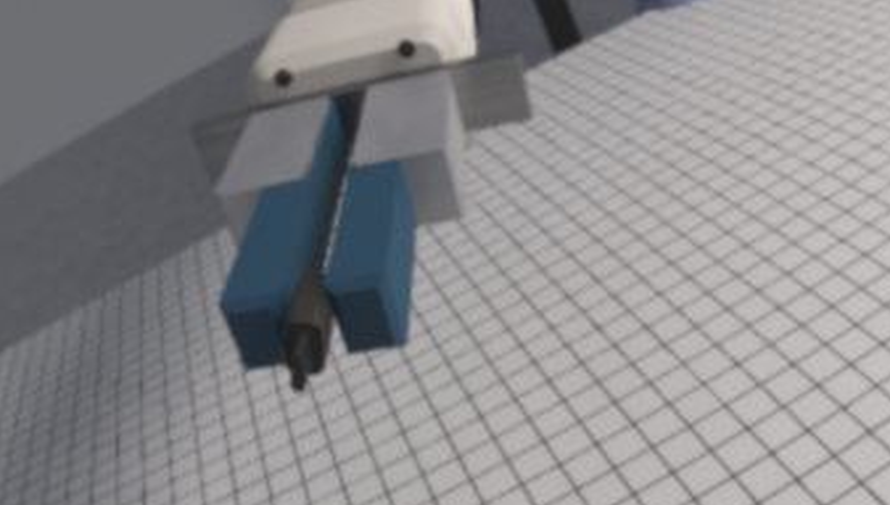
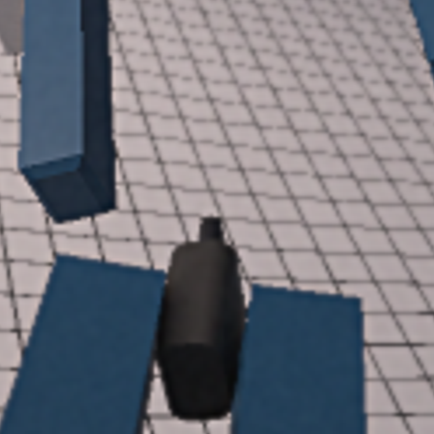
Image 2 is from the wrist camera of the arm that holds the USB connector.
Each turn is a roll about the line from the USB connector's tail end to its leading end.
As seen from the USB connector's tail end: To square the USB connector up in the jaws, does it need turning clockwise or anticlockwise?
Clockwise

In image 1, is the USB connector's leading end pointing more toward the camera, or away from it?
Toward

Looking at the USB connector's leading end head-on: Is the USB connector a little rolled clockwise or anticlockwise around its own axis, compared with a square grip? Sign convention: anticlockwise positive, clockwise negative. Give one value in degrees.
-15

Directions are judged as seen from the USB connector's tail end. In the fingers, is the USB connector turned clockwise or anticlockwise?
Anticlockwise
